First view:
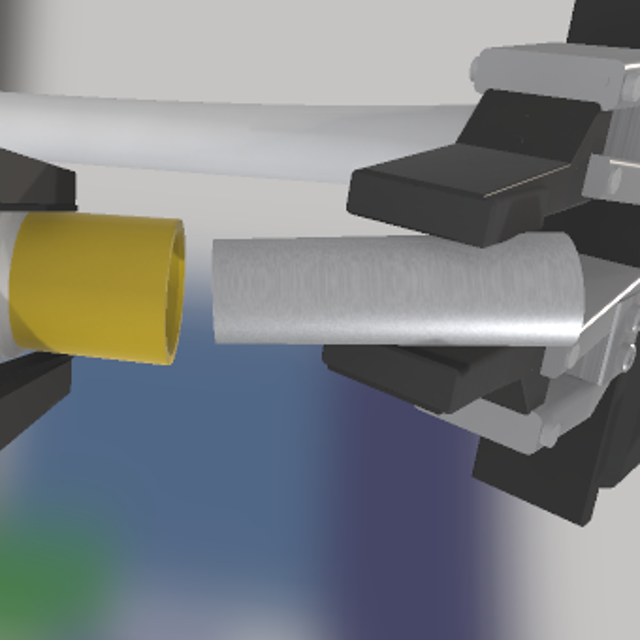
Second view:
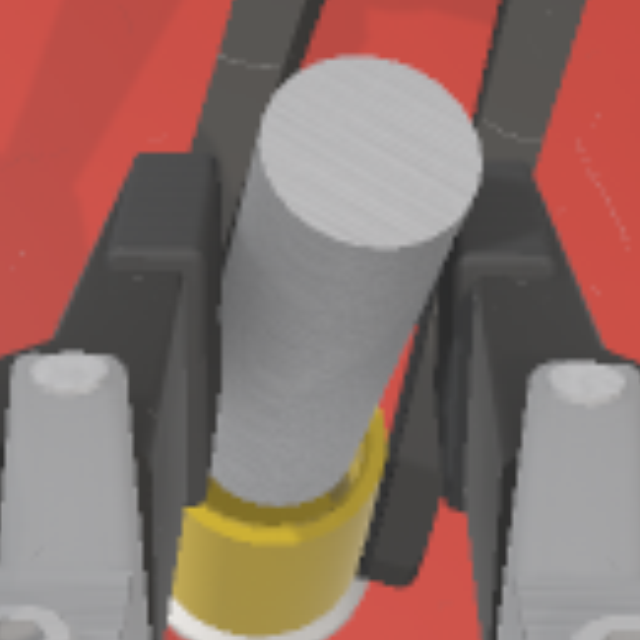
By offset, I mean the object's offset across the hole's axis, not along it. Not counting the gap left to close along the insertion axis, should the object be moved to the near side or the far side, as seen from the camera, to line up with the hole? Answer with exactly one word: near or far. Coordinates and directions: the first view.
near
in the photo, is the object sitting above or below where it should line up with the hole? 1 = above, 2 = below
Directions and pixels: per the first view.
1
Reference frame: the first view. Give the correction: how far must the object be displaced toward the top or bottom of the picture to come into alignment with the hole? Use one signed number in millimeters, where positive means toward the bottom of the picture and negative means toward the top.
+0.6 mm
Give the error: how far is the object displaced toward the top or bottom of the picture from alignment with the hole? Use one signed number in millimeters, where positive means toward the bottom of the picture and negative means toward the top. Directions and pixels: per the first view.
-0.6 mm
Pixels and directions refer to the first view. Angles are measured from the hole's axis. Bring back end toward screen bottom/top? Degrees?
Toward screen bottom, 5°
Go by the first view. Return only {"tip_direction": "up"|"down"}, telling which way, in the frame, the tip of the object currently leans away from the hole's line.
{"tip_direction": "down"}
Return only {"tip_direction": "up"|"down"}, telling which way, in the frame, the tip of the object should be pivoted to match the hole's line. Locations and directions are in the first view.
{"tip_direction": "up"}
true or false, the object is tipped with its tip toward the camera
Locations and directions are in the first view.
true
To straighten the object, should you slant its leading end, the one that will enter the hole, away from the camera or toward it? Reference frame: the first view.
away
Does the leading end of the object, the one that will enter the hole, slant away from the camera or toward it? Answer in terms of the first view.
toward
